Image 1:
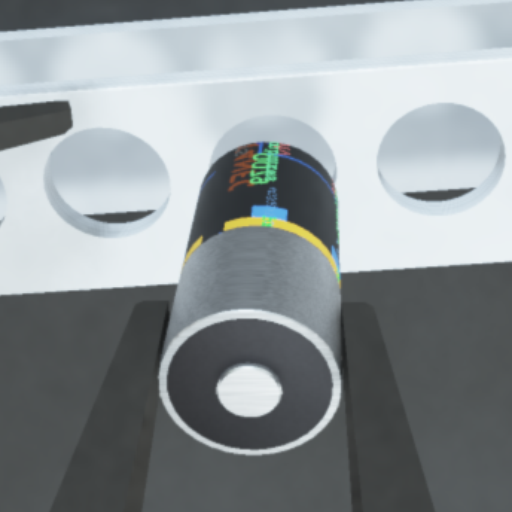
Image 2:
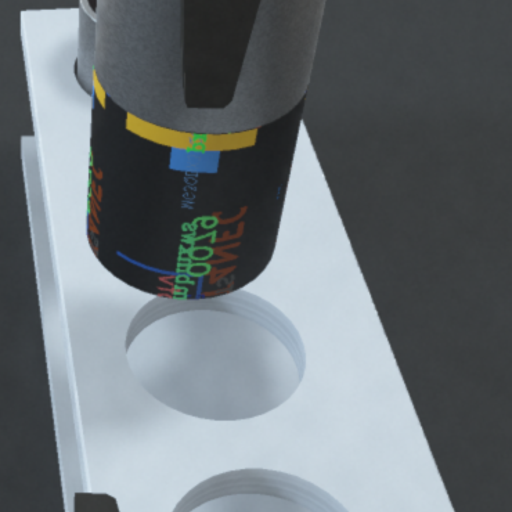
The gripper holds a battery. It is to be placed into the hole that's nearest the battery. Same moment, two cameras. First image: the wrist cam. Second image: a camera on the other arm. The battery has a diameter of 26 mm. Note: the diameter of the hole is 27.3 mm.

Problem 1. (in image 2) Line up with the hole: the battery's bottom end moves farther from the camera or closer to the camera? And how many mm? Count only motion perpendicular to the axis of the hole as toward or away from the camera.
Farther, 2 mm
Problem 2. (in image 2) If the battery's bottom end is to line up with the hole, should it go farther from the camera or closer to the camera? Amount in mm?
Farther, 2 mm
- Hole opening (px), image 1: [272, 172]
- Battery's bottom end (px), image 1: [268, 202]
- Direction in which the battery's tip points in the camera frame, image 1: [0.03, -0.42, 0.91]
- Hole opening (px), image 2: [215, 349]
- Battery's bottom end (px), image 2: [180, 231]
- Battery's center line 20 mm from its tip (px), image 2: [194, 119]
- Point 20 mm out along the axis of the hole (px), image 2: [230, 255]
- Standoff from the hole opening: 25 mm
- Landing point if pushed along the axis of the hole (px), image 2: [166, 349]
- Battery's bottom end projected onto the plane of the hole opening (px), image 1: [272, 141]
